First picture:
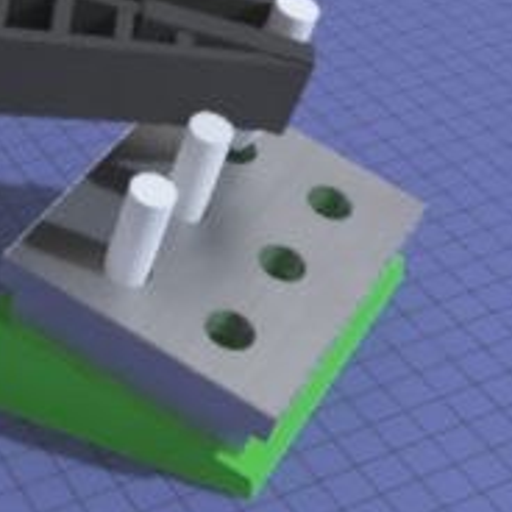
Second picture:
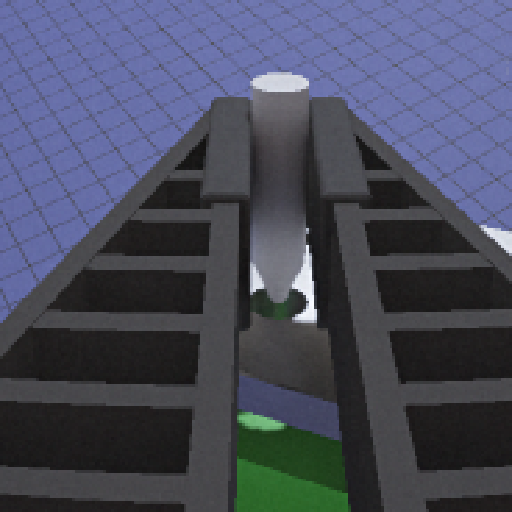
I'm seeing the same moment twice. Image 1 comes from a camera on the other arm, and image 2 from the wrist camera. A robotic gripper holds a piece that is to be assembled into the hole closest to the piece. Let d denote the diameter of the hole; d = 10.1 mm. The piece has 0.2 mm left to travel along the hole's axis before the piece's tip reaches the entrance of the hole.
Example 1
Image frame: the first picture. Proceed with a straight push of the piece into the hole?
Yes. It's lined up and straight, so guide it straight in.
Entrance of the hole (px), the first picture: [234, 147]
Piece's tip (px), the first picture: [235, 147]
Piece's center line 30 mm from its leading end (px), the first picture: [284, 37]
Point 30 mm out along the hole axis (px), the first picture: [277, 38]
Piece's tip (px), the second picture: [278, 300]
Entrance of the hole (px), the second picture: [278, 302]
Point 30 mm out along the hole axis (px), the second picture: [282, 137]
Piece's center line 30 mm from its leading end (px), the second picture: [280, 132]
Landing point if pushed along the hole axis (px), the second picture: [278, 301]
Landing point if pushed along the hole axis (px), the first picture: [235, 147]
